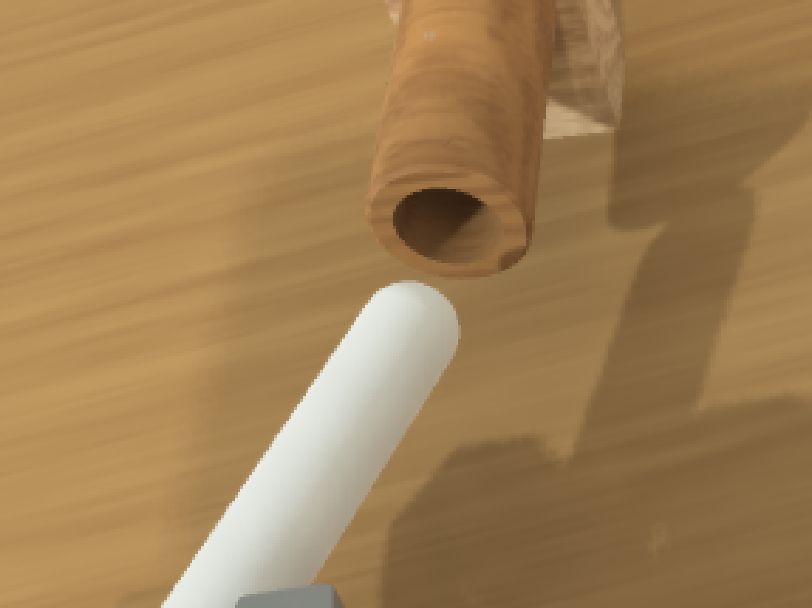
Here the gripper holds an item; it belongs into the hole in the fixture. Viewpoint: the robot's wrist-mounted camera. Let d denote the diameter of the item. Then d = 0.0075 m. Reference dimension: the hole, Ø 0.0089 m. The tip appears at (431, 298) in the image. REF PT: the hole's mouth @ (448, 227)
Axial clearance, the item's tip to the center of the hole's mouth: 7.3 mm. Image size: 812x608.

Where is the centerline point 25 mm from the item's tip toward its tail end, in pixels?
(274, 540)

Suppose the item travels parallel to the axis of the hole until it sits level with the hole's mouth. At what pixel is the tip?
(441, 228)

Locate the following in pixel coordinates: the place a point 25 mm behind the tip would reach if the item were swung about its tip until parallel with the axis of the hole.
(391, 570)

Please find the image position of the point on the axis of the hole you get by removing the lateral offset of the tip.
(438, 297)

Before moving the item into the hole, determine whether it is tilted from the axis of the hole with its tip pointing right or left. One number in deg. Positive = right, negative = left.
19

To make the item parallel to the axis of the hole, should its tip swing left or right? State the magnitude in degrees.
left, 19°

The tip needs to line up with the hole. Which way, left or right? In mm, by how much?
right, 0.5 mm

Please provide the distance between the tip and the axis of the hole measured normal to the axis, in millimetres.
0.6 mm
